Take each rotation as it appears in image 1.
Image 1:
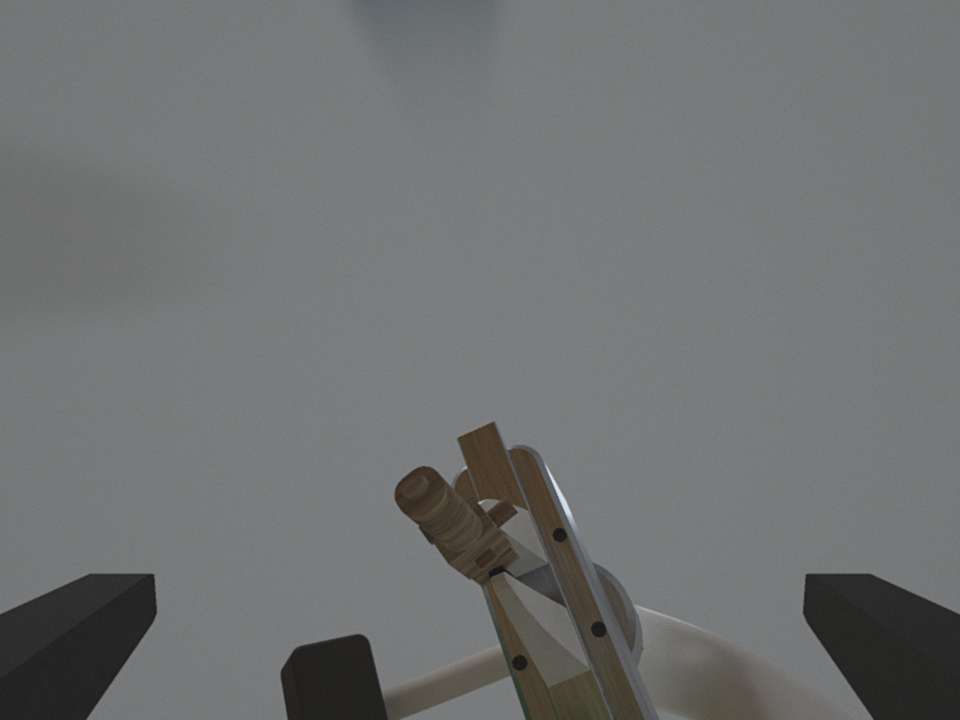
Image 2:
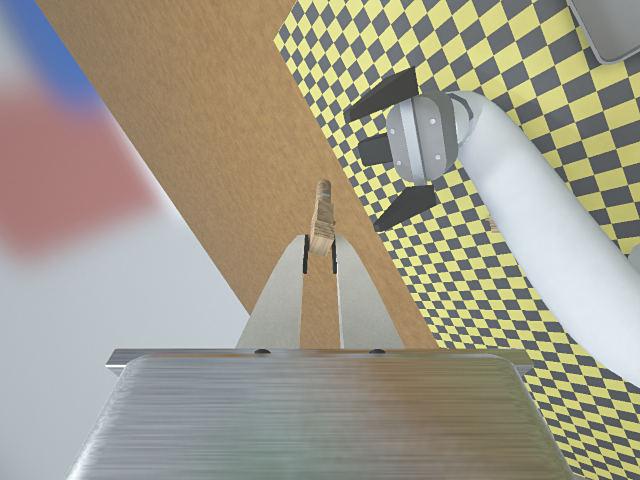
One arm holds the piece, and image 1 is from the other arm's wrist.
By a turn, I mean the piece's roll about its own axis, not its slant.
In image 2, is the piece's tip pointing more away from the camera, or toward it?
Away

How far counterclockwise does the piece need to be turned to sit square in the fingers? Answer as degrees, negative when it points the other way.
-17
